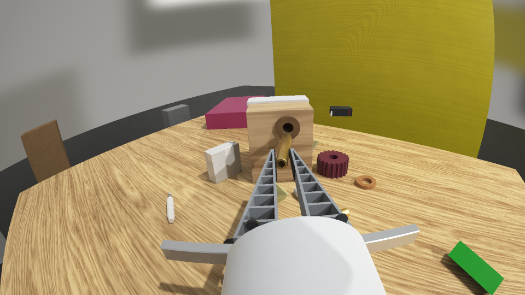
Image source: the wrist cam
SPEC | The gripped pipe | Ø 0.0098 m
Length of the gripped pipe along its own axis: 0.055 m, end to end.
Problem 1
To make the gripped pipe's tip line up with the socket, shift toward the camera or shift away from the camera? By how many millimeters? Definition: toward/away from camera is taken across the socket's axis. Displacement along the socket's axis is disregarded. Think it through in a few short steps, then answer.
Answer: Tip at [286, 137], socket at [287, 128]
Gap along the axis ≈ 9.0 mm
Pushed straight in, it lands at [285, 134]
Its miss has a component of 5.6 px away from the camera
Scale that way ≈ 0.92 px/mm
Offset = 5.6 / 0.92 = 6.1 mm
=> toward, 6.1 mm

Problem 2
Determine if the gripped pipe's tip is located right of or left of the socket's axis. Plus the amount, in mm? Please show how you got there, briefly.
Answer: Tip at [286, 137], socket at [287, 128]
Gap along the axis ≈ 9.0 mm
Pushed straight in, it lands at [285, 134]
Its miss has a component of 3.4 px left
Scale that way ≈ 0.98 px/mm
Offset = 3.4 / 0.98 = 3.5 mm
=> left, 3.5 mm

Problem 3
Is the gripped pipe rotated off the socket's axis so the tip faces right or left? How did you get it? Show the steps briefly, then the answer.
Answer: Tip at [286, 137]
50 mm back along its center line: [281, 161]
If it were straight, that would be at [291, 160]
The difference has a component of 9.6 px left
At about 1.29 px/mm, that's 9.6 / 1.29 = 7.4 mm
Its back end leans asin(7.4 / 50) = 9° that way, so its tip points right
=> right

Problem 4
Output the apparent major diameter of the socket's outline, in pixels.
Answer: 10 px

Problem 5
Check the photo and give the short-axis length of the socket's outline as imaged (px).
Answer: 10 px

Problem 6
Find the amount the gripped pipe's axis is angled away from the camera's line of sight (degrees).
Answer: 22 degrees

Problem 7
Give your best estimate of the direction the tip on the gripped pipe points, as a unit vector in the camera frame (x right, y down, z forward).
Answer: [0.14, -0.41, 0.90]
